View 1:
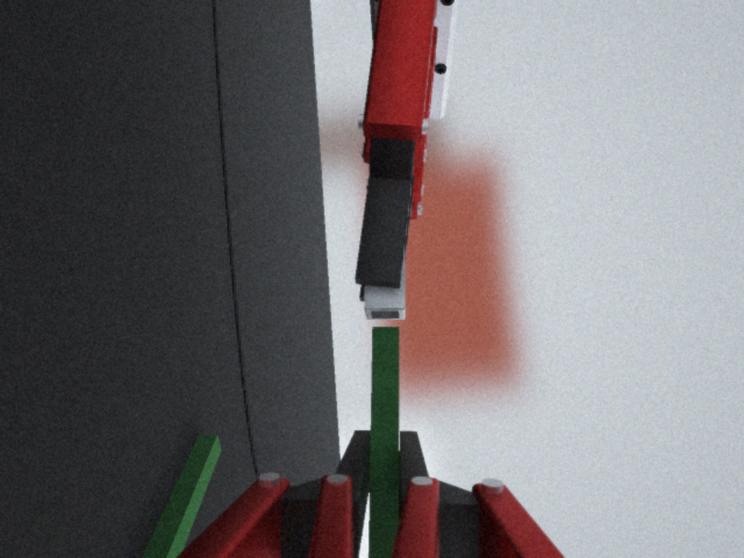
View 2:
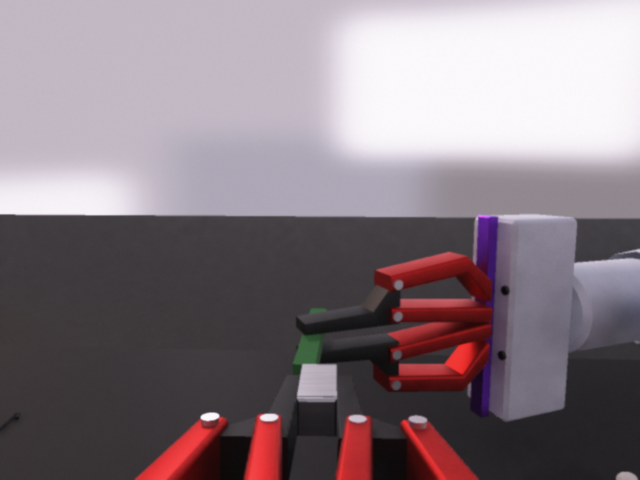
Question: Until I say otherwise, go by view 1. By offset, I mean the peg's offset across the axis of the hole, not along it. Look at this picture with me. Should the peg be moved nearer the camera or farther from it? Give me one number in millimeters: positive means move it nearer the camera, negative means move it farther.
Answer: +5.9 mm
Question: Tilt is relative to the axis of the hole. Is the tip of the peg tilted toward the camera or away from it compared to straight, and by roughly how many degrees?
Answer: Away from the camera, 3°
